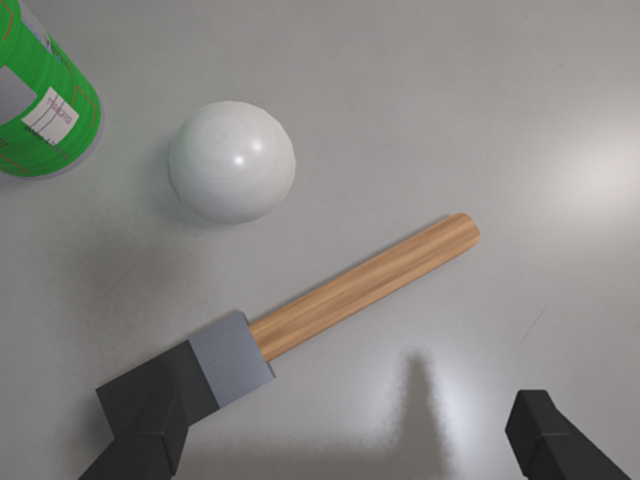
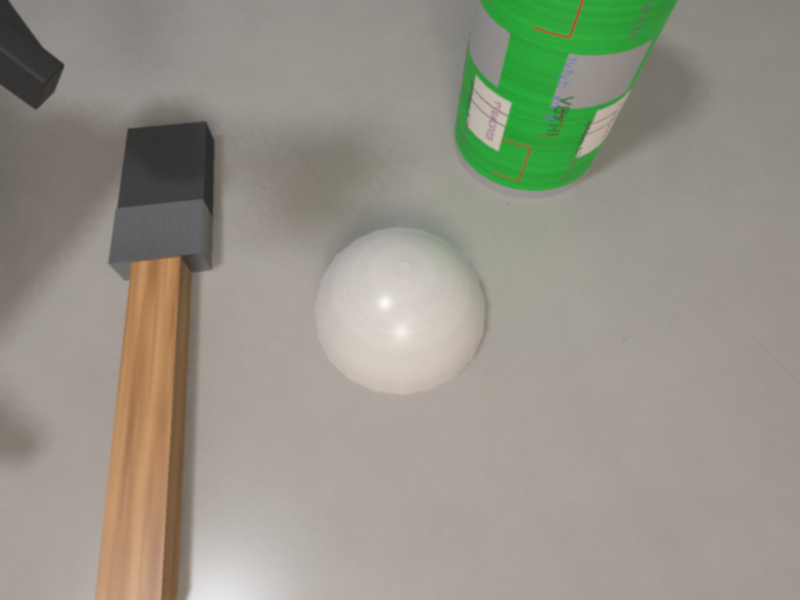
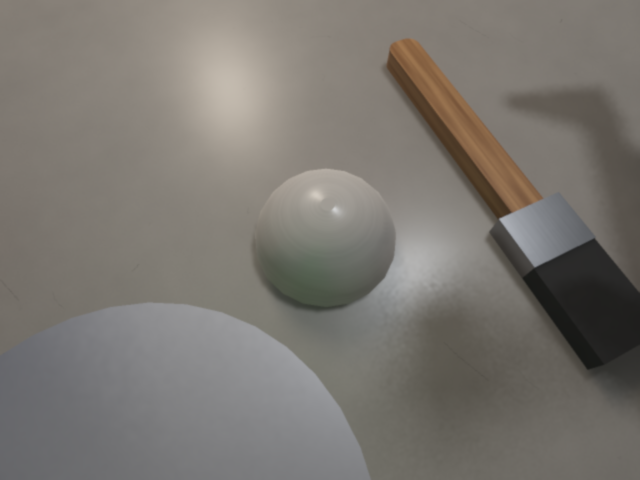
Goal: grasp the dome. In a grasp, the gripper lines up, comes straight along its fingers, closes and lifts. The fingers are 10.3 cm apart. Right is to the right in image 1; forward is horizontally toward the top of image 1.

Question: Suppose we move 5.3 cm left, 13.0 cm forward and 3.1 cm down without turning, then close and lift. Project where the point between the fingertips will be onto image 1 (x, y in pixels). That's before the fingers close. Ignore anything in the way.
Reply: (222, 100)

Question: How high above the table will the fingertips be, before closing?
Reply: 3.7 cm

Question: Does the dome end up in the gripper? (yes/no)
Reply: no

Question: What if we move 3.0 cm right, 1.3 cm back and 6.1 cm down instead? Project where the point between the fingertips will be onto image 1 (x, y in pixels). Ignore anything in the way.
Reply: (405, 426)

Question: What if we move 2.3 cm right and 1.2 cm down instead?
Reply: (412, 405)
